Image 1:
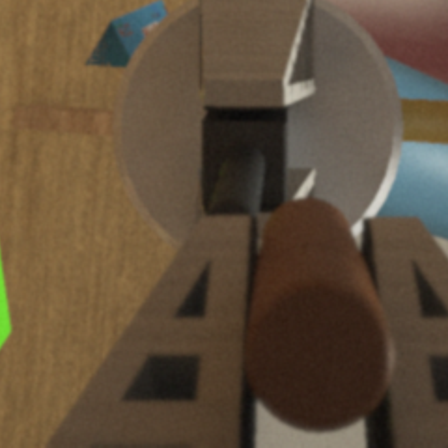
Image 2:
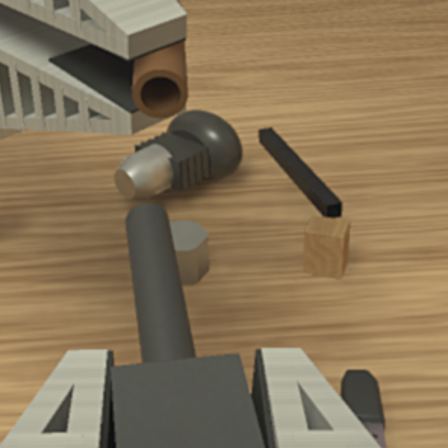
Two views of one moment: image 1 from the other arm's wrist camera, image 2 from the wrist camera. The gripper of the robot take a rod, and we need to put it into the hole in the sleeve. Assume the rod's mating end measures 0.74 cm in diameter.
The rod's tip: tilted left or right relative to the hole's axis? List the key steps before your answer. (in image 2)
Tip at [146, 219]
30 mm back along its center line: [169, 359]
If it were straight, that would be at [143, 361]
The difference has a component of 25.9 px right
At about 7.43 px/mm, that's 25.9 / 7.43 = 3.5 mm
Its back end leans asin(3.5 / 30) = 7° that way, so its tip points left
Final answer: left
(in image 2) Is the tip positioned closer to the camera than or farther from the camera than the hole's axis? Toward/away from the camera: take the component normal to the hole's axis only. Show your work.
Tip at [146, 219], hole at [160, 94]
Gap along the axis ≈ 24.1 mm
Pushed straight in, it lands at [148, 140]
Its miss has a component of 46.3 px farther from the camera
Scale that way ≈ 4.45 px/mm
Offset = 46.3 / 4.45 = 10.4 mm
Final answer: farther
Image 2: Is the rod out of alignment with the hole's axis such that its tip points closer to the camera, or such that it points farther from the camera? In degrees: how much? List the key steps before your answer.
If it were straight, the rod would be seen about 40° from end-on
It's seen about 40° from end-on
Its back end leans 40 - 40 = 0°
Final answer: 0 degrees
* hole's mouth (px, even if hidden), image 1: [307, 244]
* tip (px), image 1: [230, 225]
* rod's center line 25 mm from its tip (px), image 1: [240, 179]
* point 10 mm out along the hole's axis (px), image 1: [305, 227]
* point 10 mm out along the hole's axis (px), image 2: [160, 122]
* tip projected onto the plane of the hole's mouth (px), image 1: [216, 265]
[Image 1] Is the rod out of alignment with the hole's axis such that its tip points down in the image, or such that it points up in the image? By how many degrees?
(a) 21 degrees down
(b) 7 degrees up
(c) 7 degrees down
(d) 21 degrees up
c
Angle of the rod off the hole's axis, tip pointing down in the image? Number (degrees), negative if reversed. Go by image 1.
7
